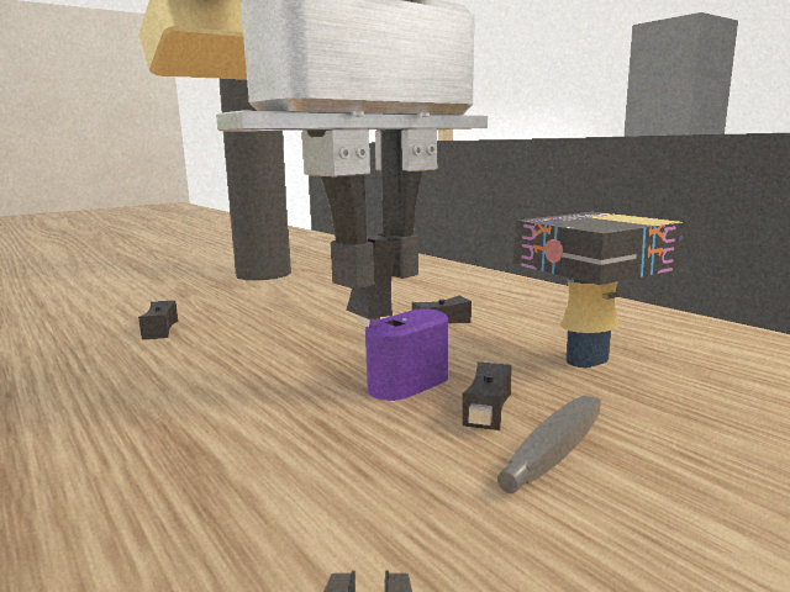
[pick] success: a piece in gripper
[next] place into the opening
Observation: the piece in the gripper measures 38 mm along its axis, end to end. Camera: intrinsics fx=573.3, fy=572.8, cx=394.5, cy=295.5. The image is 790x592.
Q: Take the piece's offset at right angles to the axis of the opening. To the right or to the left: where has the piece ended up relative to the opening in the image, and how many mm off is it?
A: To the left, 11.9 mm
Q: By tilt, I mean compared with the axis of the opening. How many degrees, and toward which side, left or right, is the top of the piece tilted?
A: 7 degrees, right
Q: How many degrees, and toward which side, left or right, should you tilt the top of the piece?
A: 7 degrees, left
